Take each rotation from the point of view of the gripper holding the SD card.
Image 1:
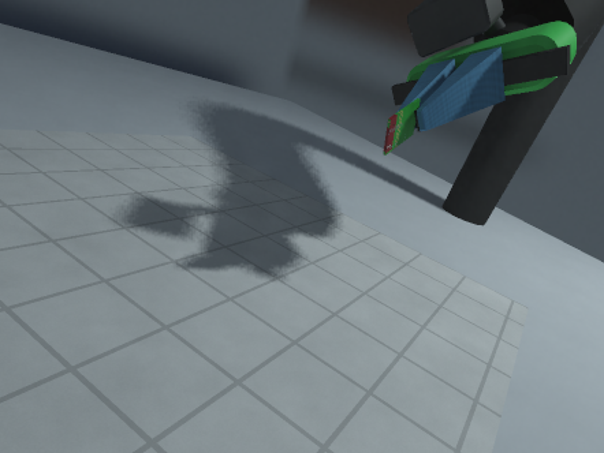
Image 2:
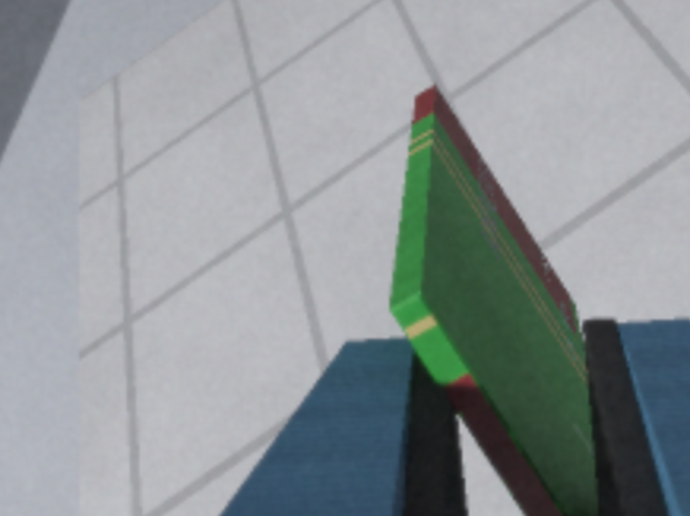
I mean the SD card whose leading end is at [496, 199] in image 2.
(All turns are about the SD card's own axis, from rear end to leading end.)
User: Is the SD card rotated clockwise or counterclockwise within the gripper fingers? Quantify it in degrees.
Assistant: counterclockwise, 26.0 deg
